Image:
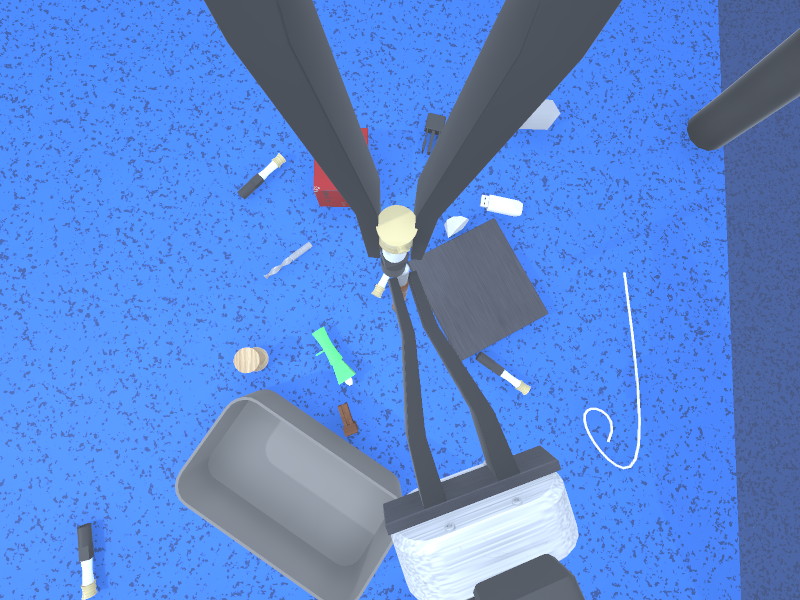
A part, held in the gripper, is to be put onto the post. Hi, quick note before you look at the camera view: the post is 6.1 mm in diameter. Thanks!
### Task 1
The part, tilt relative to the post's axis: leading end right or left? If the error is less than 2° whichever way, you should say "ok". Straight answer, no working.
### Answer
ok
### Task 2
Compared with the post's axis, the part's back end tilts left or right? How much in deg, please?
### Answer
Right, 0.8°
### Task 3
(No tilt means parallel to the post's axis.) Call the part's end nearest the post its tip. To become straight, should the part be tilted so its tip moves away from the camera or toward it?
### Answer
It should be tilted so its tip moves toward the camera.
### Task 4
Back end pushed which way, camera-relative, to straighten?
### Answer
Away from the camera.
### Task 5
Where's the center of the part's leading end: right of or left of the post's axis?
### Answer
Left
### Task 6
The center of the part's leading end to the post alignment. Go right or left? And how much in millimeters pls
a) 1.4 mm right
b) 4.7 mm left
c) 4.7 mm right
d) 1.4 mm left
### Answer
c
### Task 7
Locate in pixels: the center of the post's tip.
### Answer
(403, 268)
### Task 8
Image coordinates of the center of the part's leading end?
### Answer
(393, 265)
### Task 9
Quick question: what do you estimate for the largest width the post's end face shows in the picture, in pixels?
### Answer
11 px
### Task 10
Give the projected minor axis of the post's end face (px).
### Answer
10 px
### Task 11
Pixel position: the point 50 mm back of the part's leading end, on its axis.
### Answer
(395, 238)
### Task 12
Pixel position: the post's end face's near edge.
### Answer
(402, 273)
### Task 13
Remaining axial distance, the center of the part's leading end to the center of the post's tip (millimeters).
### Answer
3.7 mm
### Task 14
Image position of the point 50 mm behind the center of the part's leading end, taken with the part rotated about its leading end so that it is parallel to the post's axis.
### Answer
(395, 219)
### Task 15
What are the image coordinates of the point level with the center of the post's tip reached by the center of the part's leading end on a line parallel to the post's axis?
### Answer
(393, 268)
